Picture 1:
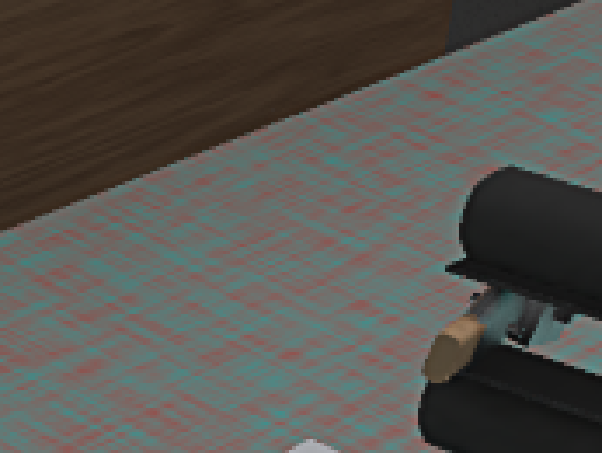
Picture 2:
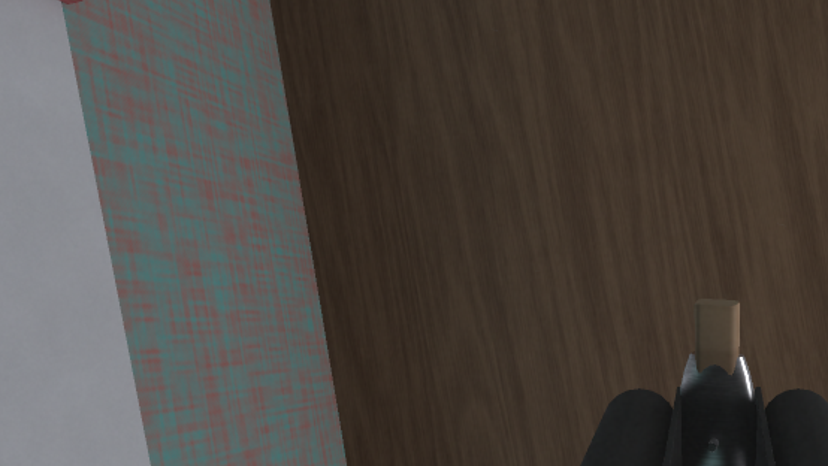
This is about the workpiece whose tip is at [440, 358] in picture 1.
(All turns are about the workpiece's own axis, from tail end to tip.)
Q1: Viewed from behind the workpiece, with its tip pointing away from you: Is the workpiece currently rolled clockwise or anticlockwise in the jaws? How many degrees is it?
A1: anticlockwise, 11°
